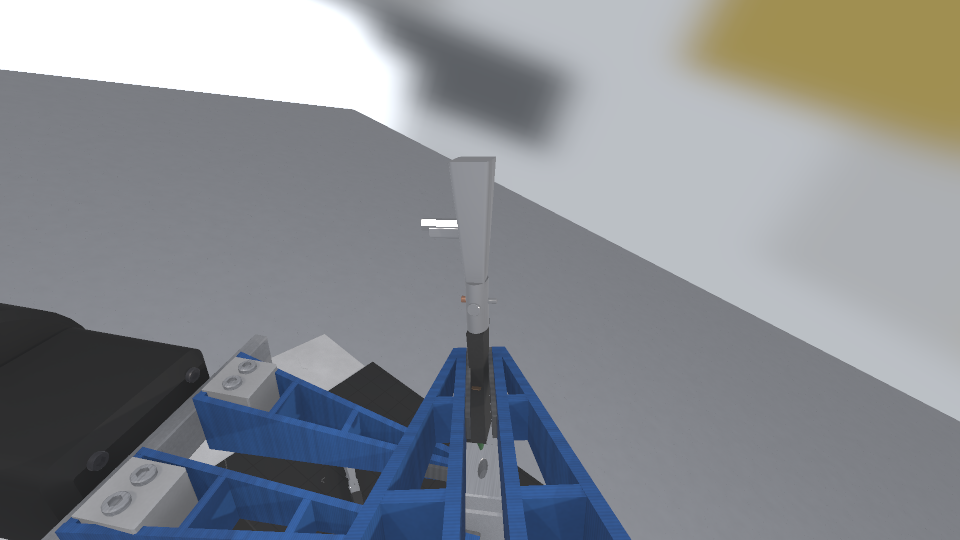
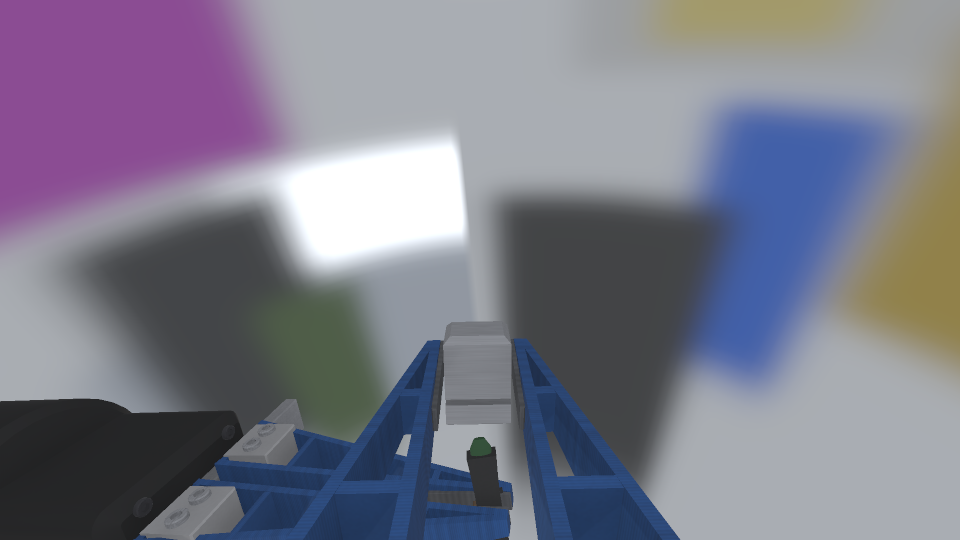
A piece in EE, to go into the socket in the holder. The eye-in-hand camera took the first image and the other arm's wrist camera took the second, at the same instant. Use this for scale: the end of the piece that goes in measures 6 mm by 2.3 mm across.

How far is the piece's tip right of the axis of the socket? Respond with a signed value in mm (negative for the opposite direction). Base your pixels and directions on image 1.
0.1
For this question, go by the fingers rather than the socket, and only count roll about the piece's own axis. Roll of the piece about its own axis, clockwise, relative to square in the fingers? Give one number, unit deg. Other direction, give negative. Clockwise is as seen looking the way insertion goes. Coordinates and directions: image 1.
12
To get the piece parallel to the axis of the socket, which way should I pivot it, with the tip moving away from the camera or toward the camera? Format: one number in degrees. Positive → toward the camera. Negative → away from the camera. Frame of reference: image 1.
-7
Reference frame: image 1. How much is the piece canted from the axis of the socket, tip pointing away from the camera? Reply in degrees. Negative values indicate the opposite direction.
-7
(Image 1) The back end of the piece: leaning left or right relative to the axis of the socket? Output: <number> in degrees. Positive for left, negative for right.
-2
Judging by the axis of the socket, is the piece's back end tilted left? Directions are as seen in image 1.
no
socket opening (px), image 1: [482, 468]
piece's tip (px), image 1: [481, 446]
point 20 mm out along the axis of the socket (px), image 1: [478, 415]
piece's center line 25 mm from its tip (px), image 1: [479, 365]
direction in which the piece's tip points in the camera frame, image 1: [0.02, 0.94, 0.35]
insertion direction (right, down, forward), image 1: [0.05, 0.89, 0.46]
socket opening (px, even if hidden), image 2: [478, 410]
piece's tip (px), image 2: [478, 438]
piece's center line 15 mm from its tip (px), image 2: [485, 483]
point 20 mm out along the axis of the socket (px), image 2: [479, 473]
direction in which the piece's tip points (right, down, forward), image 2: [-0.13, -0.96, -0.25]
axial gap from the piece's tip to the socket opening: 8.7 mm
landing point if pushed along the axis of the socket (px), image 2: [478, 410]
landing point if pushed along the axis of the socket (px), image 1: [483, 468]
